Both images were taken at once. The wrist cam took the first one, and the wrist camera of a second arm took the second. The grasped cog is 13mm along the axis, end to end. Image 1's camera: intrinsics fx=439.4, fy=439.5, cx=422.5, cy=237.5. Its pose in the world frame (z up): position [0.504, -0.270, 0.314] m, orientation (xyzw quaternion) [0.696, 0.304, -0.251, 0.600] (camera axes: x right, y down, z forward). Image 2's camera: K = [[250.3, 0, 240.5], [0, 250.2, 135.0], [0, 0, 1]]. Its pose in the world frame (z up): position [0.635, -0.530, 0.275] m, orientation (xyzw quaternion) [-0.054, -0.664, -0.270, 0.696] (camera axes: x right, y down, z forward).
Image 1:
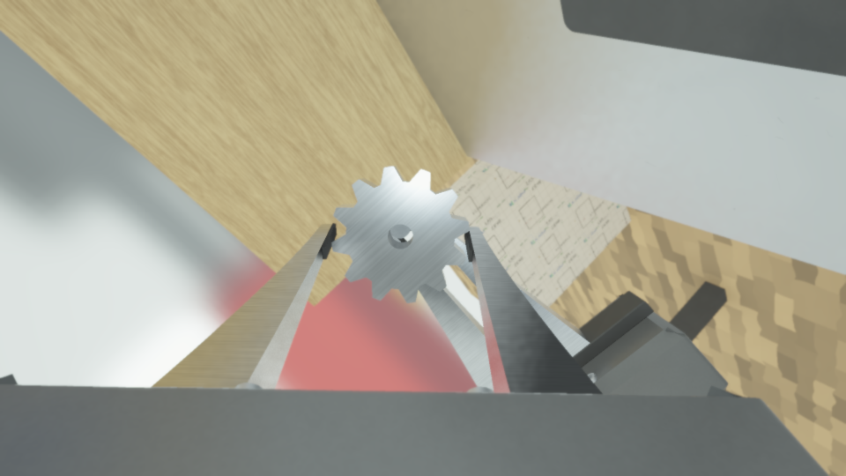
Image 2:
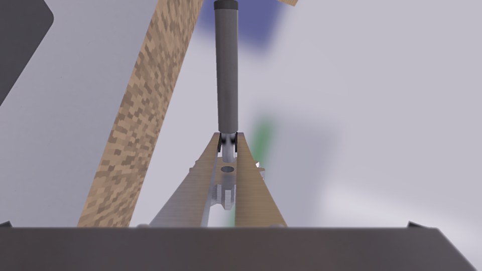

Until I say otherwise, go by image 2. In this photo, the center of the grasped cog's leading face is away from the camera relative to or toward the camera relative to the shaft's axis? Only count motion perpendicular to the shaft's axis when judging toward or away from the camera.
Toward
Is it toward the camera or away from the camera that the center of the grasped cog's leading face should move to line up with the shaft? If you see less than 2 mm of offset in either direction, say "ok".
ok
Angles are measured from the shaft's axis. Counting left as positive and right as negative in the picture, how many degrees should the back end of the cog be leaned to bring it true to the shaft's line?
-2°
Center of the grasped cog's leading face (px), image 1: [402, 230]
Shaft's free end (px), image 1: [399, 227]
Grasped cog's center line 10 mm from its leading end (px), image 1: [400, 235]
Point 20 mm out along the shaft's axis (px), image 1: [395, 237]
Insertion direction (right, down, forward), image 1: [0.03, -0.20, 0.98]
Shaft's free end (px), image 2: [228, 159]
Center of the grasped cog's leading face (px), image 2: [227, 169]
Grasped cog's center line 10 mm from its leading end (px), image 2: [227, 182]
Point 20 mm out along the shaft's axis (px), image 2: [229, 186]
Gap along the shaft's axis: 6.3 mm
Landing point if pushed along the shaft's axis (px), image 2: [227, 160]
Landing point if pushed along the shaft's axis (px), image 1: [403, 228]
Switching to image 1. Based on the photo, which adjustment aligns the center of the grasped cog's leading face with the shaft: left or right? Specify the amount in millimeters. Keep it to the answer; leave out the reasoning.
1.4 mm left
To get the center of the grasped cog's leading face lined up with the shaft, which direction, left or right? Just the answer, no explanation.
Left
